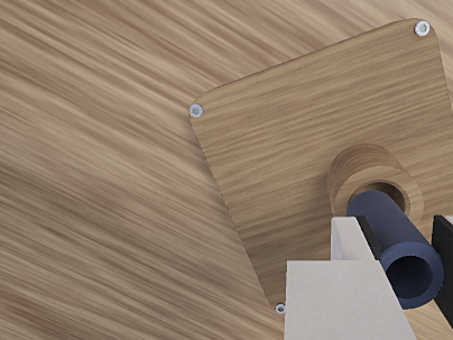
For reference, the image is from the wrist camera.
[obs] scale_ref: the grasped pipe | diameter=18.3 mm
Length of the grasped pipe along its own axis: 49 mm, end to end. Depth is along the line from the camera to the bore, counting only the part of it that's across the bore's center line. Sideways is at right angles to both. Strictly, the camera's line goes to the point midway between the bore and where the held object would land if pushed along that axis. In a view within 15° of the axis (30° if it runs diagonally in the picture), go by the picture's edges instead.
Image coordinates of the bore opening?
(378, 209)

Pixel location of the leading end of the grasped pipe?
(371, 214)

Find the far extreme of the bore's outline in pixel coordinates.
(388, 232)

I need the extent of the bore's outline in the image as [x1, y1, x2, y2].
[350, 183, 406, 234]

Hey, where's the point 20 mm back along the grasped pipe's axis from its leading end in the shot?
(383, 234)

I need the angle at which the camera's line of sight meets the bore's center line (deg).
25

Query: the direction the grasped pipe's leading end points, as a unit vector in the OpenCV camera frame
[0.01, -0.28, 0.96]

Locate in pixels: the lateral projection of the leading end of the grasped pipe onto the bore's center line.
(382, 218)

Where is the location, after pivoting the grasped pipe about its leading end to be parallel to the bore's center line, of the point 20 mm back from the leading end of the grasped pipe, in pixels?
(382, 240)

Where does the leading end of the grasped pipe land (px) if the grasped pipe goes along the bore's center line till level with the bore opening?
(368, 206)

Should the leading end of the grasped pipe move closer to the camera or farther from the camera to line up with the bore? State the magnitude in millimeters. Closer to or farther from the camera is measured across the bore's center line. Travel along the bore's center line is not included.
3 mm farther

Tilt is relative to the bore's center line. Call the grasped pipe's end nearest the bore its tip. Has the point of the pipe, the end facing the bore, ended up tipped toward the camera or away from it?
Away from it

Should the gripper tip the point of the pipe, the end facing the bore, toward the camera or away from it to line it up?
Toward the camera

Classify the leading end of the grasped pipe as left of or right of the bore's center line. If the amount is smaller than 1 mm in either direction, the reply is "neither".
left

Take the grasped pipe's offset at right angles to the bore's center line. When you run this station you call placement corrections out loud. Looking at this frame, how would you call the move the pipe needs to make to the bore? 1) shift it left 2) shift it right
2

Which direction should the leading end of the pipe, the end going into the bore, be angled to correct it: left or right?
right
